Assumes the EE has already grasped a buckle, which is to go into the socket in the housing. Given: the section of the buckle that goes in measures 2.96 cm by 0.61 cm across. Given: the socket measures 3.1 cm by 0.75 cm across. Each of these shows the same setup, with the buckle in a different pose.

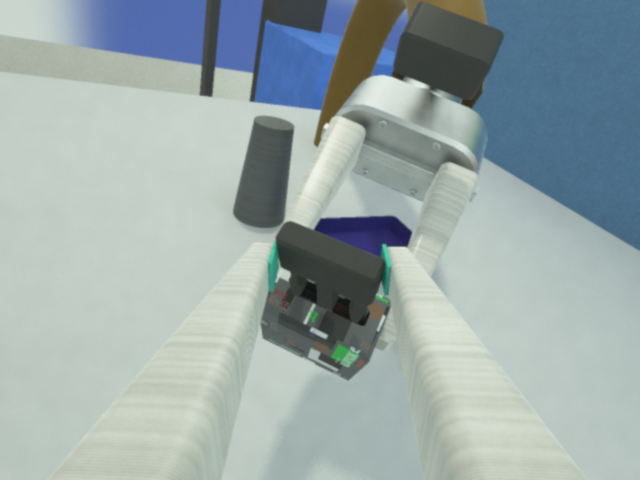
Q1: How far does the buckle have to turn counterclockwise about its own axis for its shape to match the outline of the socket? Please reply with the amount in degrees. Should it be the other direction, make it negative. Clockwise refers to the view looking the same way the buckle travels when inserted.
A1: +2

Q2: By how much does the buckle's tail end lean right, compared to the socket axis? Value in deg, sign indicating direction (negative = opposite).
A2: -7

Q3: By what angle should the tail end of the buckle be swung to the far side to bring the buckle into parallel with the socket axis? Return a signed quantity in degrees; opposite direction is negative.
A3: -4

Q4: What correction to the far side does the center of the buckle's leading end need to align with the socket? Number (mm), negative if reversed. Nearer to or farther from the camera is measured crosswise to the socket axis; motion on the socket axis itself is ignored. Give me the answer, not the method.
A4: +2.1

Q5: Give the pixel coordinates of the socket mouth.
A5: [331, 301]

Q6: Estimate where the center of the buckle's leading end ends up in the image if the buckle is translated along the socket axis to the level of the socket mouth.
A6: [326, 305]

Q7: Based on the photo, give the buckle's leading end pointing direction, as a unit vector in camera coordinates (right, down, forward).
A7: [0.00, 0.53, 0.85]

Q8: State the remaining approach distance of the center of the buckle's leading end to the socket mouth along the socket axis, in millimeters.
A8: 4.5 mm

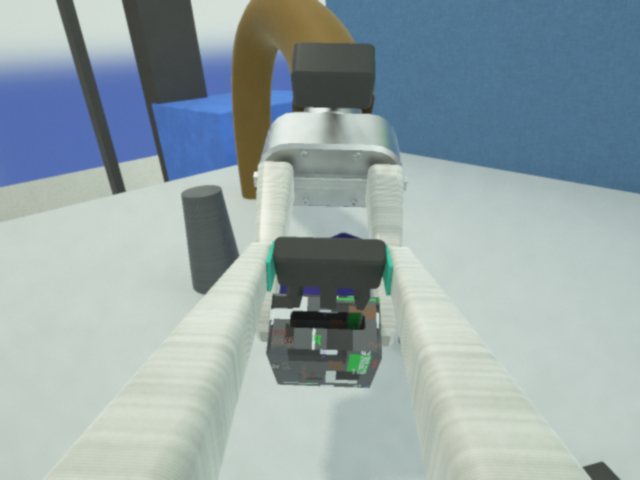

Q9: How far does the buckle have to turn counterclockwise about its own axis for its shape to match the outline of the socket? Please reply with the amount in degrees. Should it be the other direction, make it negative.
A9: 0

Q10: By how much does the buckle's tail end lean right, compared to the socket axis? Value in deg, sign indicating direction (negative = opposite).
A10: 0

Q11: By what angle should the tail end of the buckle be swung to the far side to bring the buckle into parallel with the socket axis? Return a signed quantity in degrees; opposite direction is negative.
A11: 0

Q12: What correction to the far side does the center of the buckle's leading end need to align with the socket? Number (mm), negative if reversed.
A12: 0.0

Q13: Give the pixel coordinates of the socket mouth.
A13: [327, 320]

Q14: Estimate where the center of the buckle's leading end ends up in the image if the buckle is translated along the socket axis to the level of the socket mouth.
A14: [327, 320]

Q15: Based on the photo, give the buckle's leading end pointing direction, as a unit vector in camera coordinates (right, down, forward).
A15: [0.00, 0.53, 0.85]

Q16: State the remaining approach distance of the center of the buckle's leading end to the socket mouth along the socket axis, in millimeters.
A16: 18.7 mm

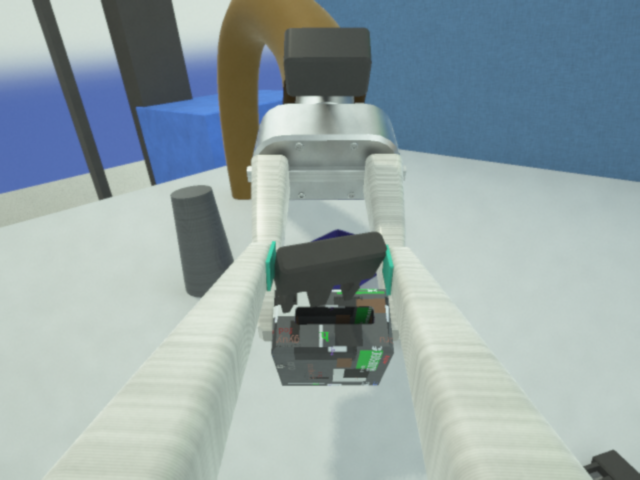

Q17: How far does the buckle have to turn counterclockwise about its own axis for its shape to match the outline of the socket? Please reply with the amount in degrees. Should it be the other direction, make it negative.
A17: -15

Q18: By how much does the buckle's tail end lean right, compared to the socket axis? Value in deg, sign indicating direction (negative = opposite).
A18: +9

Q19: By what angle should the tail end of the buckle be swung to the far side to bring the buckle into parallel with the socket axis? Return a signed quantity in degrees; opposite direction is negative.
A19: +2

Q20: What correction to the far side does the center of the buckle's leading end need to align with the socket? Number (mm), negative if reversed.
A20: -2.6

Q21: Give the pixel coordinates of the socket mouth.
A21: [334, 315]

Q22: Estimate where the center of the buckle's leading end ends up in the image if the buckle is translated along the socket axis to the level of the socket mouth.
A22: [316, 308]

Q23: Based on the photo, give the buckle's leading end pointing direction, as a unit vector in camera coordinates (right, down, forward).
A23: [-0.15, 0.50, 0.85]

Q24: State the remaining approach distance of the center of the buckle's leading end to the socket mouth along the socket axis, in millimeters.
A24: 9.2 mm
